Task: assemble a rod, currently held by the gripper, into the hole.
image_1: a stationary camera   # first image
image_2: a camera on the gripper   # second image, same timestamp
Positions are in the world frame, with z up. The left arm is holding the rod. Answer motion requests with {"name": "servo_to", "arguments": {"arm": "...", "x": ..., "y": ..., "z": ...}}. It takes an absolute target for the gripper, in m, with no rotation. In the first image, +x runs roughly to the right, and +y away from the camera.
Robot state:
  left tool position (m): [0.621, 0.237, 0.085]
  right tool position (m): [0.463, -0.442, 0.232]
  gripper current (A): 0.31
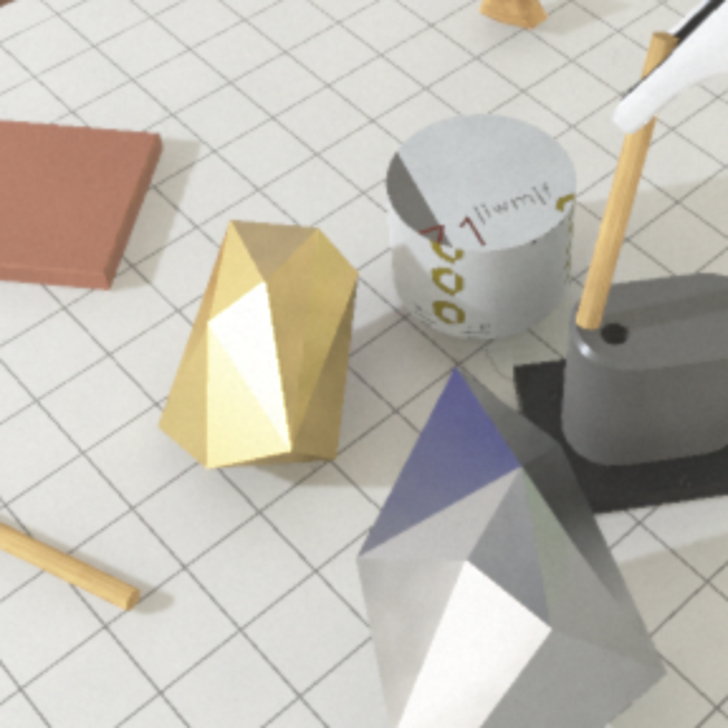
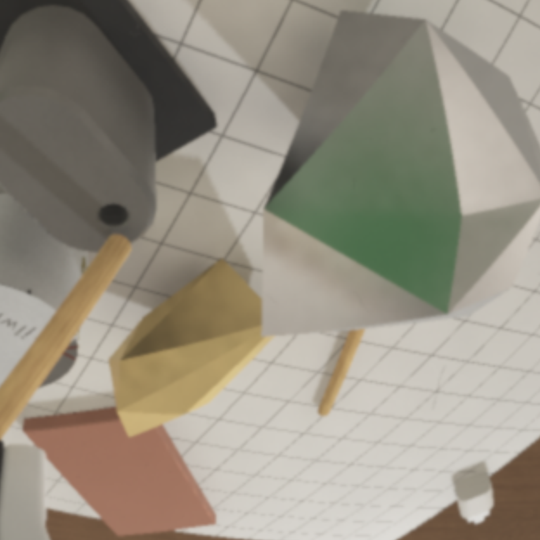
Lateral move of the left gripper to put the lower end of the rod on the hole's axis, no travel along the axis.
{"name": "servo_to", "arguments": {"arm": "left", "x": 0.626, "y": 0.236, "z": 0.085}}
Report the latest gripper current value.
0.31 A
